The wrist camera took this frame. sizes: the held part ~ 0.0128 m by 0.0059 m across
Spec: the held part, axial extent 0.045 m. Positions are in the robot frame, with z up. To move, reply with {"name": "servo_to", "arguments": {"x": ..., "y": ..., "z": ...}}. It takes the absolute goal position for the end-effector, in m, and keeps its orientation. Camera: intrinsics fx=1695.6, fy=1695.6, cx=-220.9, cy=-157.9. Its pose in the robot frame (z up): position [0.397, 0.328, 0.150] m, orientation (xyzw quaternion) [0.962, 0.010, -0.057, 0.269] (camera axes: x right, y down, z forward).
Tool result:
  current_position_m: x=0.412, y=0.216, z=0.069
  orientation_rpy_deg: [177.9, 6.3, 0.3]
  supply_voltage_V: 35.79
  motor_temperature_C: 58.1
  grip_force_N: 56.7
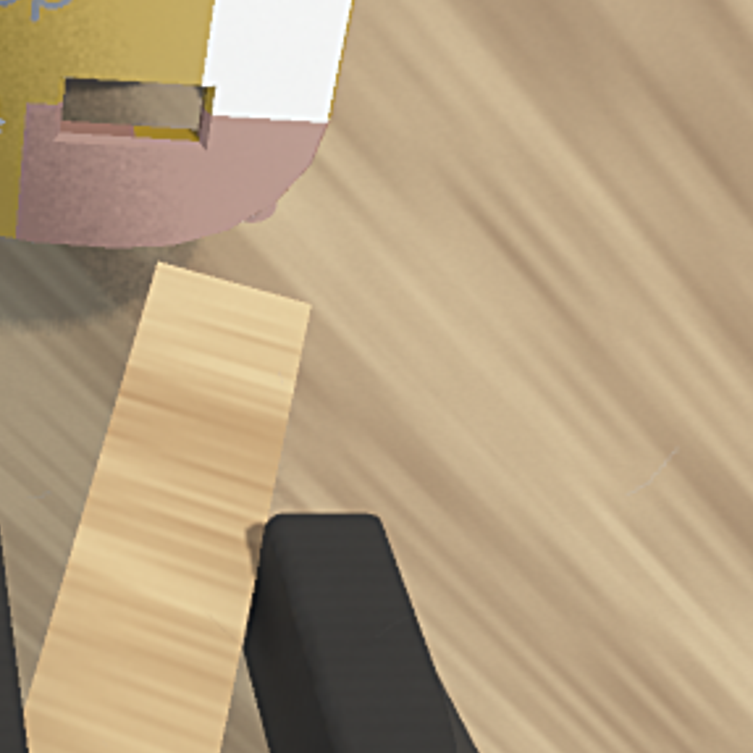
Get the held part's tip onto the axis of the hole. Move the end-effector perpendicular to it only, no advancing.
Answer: {"name": "servo_to", "arguments": {"x": 0.406, "y": 0.213, "z": 0.069}}
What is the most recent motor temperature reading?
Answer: 58.1 C
